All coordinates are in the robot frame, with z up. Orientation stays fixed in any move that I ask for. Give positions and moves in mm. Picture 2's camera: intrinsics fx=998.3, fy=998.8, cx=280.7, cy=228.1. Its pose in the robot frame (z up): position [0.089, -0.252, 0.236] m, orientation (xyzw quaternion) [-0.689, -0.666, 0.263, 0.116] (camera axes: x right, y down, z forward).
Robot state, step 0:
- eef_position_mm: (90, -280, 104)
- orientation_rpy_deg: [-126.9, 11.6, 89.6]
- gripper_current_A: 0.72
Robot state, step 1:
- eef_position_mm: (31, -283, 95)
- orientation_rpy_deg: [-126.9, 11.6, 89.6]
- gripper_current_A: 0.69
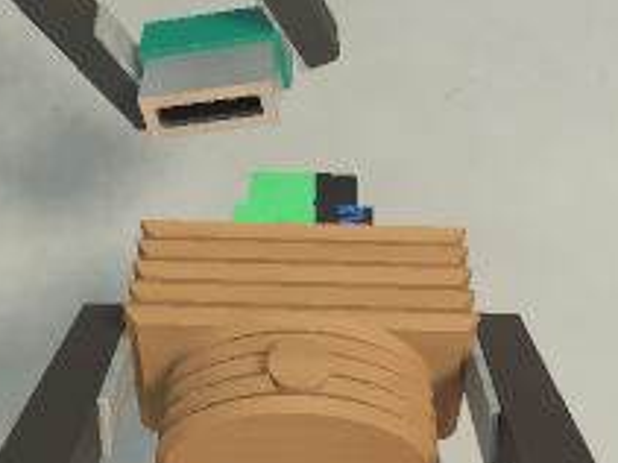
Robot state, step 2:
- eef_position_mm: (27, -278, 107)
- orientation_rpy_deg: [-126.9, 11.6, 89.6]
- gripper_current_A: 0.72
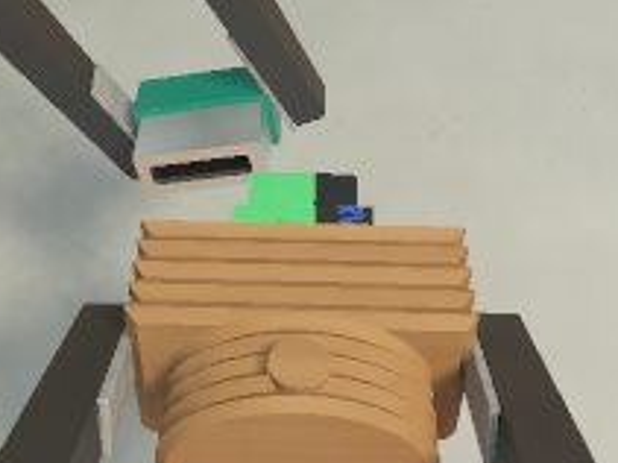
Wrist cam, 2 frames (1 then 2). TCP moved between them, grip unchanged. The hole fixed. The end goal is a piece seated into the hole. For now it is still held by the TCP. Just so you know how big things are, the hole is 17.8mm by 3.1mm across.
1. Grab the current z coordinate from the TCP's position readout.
107

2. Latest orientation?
[-126.9, 11.6, 89.6]

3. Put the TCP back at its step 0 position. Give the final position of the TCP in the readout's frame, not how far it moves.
(90, -280, 104)

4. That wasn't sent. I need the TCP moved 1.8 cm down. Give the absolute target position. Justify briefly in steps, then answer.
Now at (27, -278, 107)
Move by (0, 0, -18)
x: 27 + 0 = 27
y: -278 + 0 = -278
z: 107 - 18 = 89
=> (27, -278, 89)
